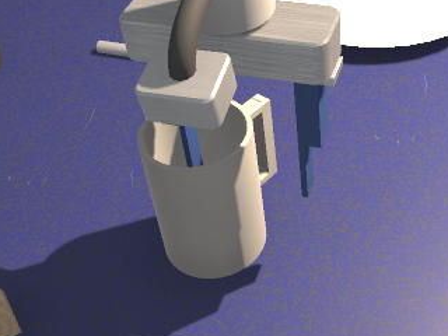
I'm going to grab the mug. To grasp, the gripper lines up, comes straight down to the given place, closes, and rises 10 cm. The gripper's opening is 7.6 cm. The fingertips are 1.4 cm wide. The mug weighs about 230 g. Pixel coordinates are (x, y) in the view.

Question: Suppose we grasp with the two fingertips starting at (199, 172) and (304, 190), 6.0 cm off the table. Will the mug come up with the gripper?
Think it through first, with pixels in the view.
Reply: Way in: clear.
The fingers overlap it by 4.4 cm from their tips.
Width at the pads: 0.5 cm
Once gripped, the pads press on it head-on.
Weight: about 230 g
Center of mass: (213, 188), 3.2 cm horizontally from the middle of where it's gripped
The pads can hold that.
Answer: Yes
